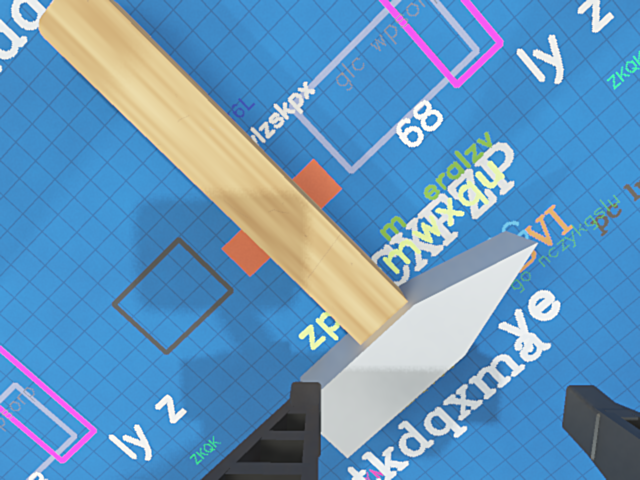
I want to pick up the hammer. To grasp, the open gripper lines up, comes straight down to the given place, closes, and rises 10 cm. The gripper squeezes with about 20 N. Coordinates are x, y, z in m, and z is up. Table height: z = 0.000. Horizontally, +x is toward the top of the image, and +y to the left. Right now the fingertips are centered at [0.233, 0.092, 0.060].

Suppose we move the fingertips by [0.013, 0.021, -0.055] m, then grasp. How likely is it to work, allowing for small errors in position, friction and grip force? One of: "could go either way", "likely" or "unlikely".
unlikely
